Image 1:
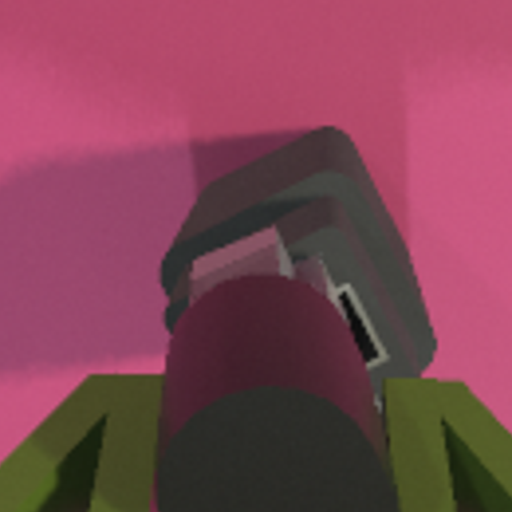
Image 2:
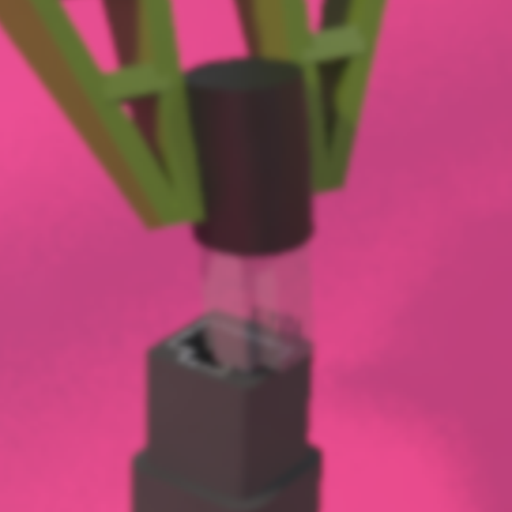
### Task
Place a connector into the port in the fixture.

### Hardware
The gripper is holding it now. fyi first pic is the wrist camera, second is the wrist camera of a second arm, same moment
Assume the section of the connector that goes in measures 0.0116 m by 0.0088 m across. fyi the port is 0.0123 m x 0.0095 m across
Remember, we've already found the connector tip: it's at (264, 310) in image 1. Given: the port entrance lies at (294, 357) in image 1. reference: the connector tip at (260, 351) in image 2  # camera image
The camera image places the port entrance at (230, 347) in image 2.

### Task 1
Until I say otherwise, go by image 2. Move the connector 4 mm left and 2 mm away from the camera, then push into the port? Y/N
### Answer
No. Swing the connector's back end 5.4° right and 2.4° towards the camera, pivoting on its leading end. Roll it 4.2° counterclockwise, as seen from its back end. Then make that move, and guide it straight in.
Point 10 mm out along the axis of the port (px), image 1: (291, 394)
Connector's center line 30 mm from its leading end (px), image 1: (277, 476)
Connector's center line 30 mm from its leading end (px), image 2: (244, 114)
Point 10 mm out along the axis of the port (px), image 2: (231, 274)
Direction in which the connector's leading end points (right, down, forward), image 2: [0.12, 0.89, 0.44]
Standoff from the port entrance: 1 mm
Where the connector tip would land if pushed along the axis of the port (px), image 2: (260, 356)
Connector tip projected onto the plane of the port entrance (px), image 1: (265, 308)
